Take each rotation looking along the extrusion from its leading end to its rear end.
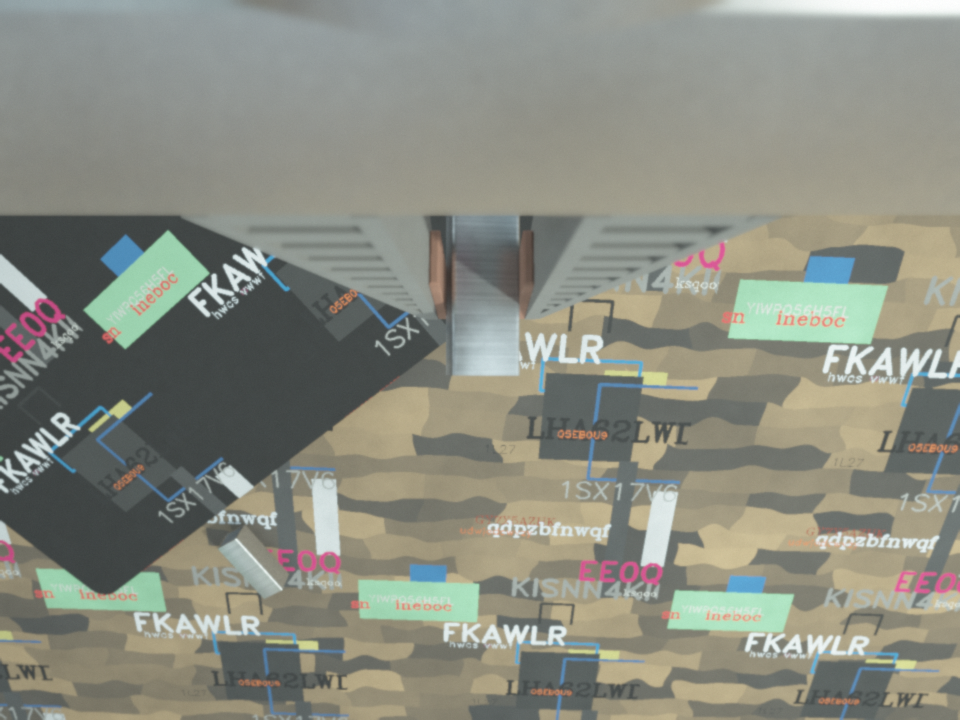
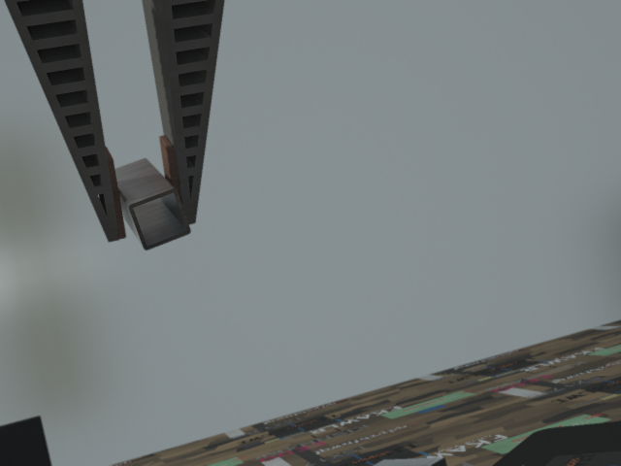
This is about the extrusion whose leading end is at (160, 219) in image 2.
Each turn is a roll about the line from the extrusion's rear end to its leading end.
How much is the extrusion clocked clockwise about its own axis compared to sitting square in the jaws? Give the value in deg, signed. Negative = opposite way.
-9
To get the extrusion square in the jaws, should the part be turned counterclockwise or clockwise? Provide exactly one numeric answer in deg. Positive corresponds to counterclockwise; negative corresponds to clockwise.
-9
